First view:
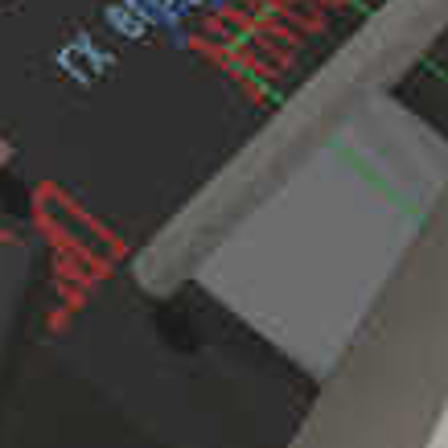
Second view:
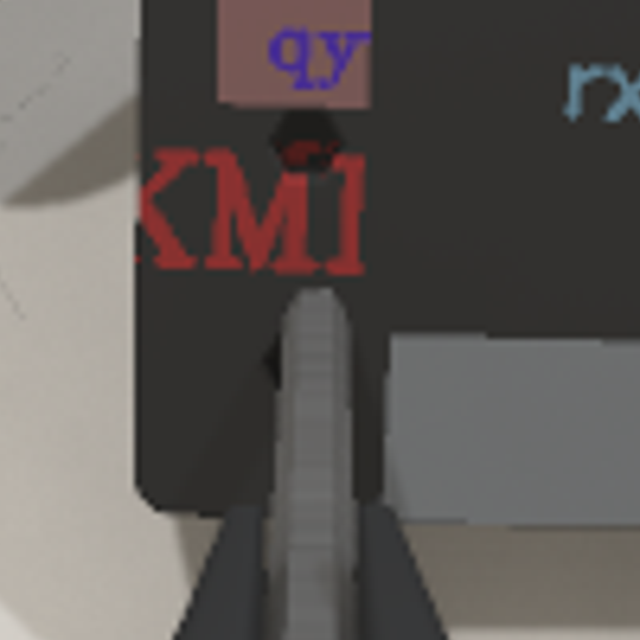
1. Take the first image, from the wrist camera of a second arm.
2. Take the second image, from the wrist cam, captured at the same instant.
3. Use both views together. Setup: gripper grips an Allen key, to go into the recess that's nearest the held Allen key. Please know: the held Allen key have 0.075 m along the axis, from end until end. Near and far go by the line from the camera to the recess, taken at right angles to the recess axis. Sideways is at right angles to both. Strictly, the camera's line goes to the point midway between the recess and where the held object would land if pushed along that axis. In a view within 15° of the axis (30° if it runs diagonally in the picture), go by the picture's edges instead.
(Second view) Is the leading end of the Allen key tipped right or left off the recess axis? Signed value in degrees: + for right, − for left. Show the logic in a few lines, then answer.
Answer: Leading end at (315, 313)
50 mm back along its center line: (311, 595)
If it were straight, that would be at (318, 543)
The difference has a component of 6.1 px left
At about 17.21 px/mm, that's 6.1 / 17.21 = 0.4 mm
Its tail end leans asin(0.4 / 50) = 0° that way
=> 0
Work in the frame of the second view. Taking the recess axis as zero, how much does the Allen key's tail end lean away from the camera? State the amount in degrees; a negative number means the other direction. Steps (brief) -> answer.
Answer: Leading end at (315, 313)
50 mm back along its center line: (311, 595)
If it were straight, that would be at (318, 543)
The difference has a component of 52.8 px away from the camera
At about 15.67 px/mm, that's 52.8 / 15.67 = 3.4 mm
Its tail end leans asin(3.4 / 50) = 4° that way, so its leading end points towards the camera
=> +4
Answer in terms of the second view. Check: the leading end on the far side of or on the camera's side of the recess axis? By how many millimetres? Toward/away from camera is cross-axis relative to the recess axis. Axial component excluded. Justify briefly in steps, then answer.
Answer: The second view: leading end at (315, 313), recess at (299, 367)
The first view: leading end at (150, 278), recess at (181, 329)
Let g be the gap along the axis, d the offset away from the second view's camera, and s the offset to the right in the second view
s ≈ 1.4 mm
In the second view it looks -4.5 mm out along the axis: 0.29 g + 0.96 d - 0.01 s = -4.5
In the first view it looks 1.6 mm out along the axis: 0.82 g + 0.04 d + 0.58 s = 1.6
Solving: g = 1.2 mm, d = -5.0 mm
=> camera's side, 5.0 mm
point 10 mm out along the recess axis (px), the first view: (241, 260)
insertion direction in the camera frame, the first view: [-0.58, 0.67, 0.46]
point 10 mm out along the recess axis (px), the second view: (298, 404)
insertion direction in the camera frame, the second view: [0.03, -0.20, 0.98]
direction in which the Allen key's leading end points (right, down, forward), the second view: [0.04, -0.27, 0.96]
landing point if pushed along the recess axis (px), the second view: (315, 310)
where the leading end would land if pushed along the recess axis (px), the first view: (143, 287)
